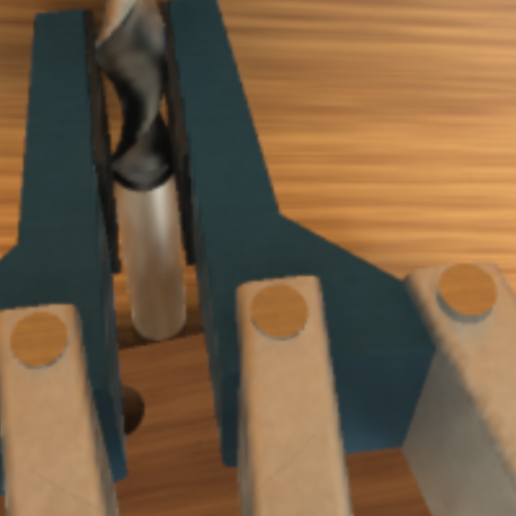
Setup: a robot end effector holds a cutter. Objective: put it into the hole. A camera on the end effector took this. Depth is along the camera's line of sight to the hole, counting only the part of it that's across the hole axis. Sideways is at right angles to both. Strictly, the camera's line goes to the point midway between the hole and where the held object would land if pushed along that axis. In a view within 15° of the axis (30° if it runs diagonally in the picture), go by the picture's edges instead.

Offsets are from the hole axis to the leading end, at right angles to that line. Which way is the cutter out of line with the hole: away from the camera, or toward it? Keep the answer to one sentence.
It is out of line away from the camera.

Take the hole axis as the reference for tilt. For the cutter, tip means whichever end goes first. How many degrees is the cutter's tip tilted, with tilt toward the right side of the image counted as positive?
-6°

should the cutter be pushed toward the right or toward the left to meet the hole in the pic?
toward the left

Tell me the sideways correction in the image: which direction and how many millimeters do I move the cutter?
Left, 10.7 mm

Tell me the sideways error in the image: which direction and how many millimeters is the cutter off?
Right, 10.7 mm

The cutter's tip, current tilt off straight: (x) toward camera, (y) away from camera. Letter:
y
